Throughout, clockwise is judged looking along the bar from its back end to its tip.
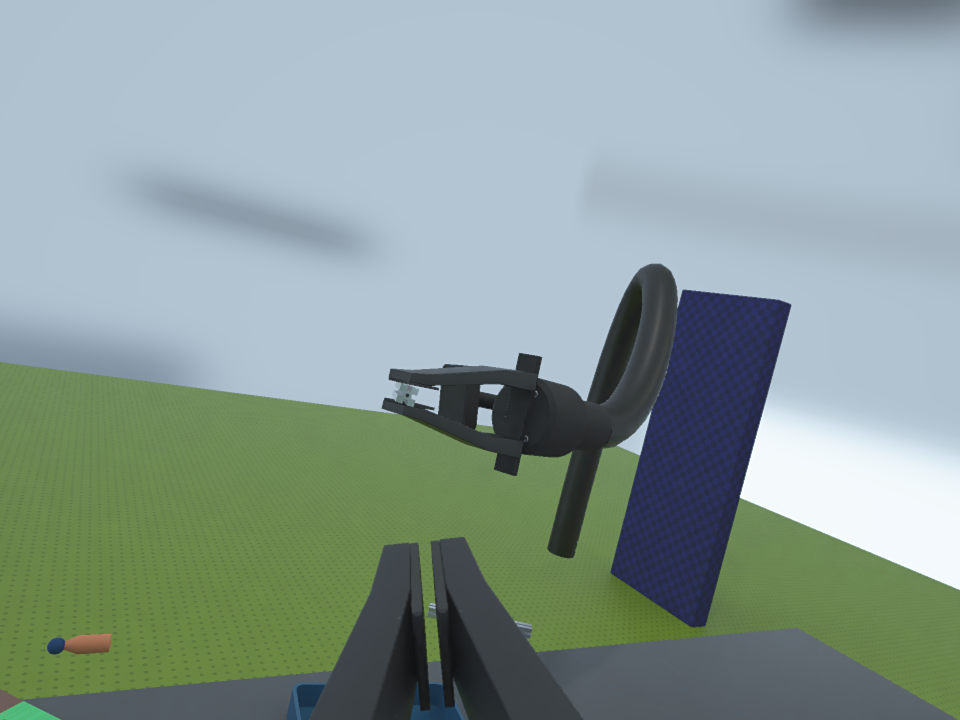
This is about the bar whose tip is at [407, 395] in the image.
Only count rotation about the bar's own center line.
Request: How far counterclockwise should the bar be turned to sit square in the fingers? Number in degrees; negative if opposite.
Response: -6.3
